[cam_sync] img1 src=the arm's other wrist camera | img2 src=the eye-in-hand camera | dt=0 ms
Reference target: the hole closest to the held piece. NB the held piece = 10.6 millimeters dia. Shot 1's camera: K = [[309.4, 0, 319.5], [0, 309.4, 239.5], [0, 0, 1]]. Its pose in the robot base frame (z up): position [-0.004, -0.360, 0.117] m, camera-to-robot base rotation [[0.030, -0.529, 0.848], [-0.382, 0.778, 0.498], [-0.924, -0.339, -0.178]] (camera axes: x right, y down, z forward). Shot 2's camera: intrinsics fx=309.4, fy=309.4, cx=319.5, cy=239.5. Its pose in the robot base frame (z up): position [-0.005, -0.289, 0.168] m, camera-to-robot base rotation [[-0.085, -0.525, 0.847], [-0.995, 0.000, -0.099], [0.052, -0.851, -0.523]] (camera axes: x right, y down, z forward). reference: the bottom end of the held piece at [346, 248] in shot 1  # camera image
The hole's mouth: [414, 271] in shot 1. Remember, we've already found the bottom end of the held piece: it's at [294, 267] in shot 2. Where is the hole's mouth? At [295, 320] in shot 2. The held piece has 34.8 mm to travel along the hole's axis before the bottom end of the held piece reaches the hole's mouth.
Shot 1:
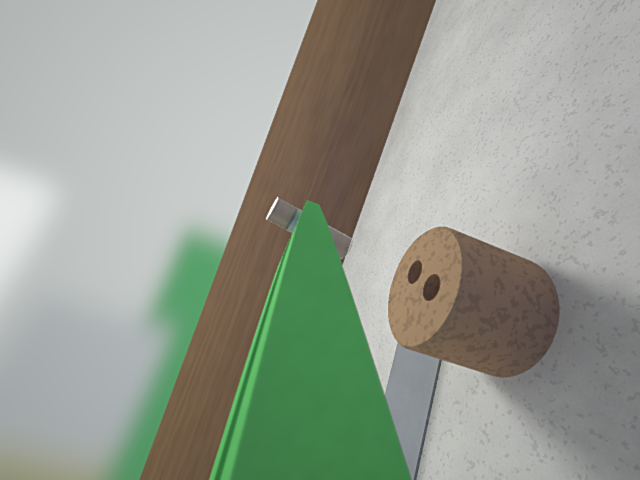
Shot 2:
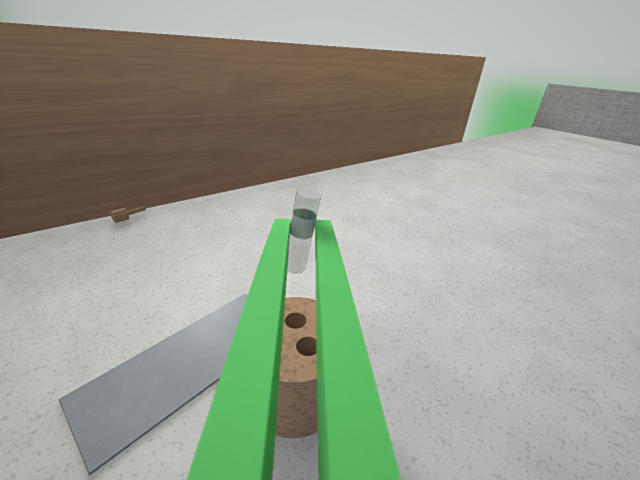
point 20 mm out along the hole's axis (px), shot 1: [377, 258]
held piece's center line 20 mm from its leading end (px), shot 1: [308, 228]
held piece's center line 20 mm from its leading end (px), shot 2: [301, 231]
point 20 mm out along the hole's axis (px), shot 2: [296, 291]
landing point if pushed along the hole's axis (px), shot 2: [293, 320]
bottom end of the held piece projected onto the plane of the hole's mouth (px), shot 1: [413, 273]
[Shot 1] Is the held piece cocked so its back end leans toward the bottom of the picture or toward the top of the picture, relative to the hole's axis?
up
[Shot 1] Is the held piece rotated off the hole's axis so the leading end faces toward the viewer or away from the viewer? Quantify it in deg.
3° away
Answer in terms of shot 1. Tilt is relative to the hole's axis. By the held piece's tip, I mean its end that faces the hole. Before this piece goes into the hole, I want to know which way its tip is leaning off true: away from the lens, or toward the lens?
Away from the lens
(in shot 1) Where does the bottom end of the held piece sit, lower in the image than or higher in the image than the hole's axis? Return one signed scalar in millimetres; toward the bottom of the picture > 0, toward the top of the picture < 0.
1
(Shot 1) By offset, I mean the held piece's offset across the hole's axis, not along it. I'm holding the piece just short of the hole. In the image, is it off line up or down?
down
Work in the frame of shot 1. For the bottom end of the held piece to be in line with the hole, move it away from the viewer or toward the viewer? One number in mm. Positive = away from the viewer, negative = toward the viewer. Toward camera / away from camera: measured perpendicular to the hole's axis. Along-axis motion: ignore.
0
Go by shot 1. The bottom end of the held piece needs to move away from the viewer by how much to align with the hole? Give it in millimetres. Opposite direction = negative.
0
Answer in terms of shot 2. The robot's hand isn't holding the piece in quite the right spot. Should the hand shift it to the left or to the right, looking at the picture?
It should shift it to the right.
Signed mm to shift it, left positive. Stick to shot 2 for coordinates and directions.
-1 mm
